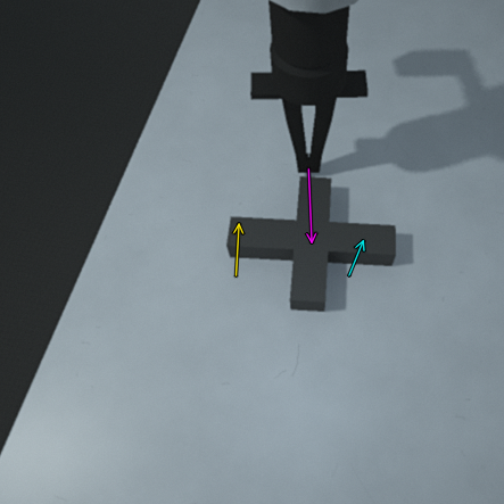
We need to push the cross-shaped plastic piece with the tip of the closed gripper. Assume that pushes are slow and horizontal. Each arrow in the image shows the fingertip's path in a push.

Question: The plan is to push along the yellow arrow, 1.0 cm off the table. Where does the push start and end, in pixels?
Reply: From (236, 276) to (238, 224)

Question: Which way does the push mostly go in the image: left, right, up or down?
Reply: up

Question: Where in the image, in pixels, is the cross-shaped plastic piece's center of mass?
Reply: (311, 241)

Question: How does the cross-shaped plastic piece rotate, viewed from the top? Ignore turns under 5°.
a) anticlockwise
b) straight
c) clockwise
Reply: c
